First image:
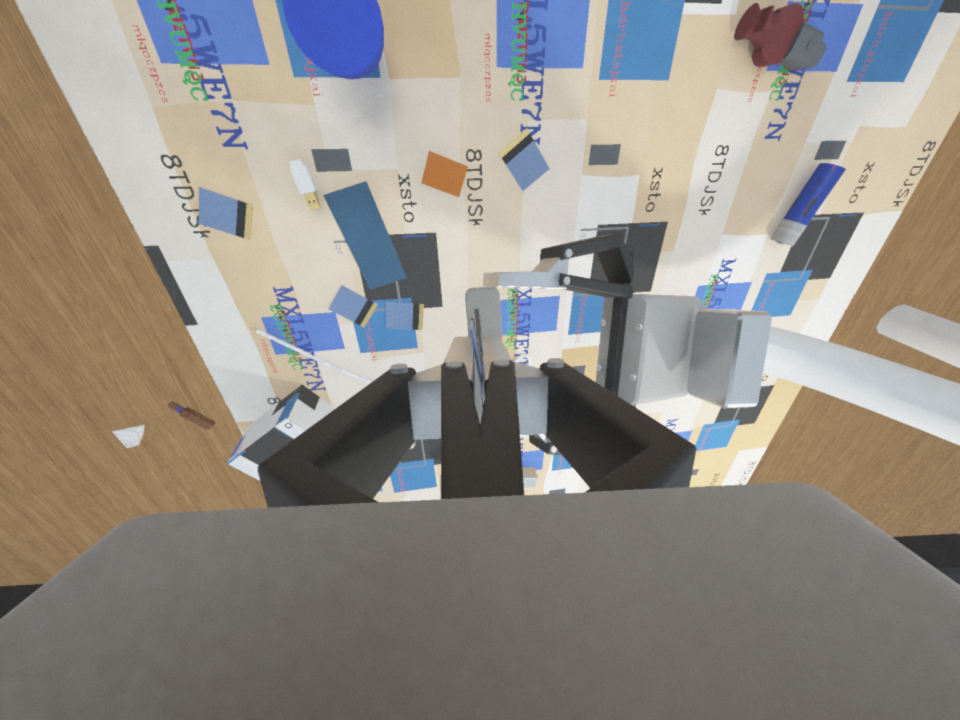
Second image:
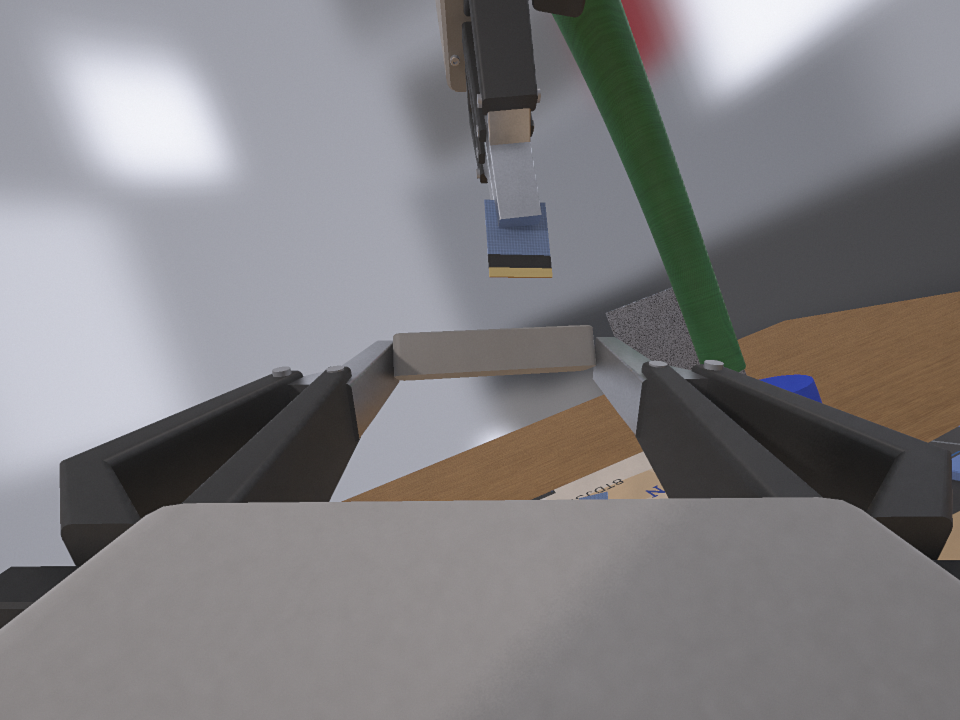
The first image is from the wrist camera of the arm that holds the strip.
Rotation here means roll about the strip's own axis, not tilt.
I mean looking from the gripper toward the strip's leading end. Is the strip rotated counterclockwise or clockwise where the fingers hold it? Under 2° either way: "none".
Counterclockwise
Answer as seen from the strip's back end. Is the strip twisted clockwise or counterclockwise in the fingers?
Counterclockwise
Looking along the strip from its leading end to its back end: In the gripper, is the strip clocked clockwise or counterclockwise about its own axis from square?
Clockwise
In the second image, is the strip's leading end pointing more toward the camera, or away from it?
Toward
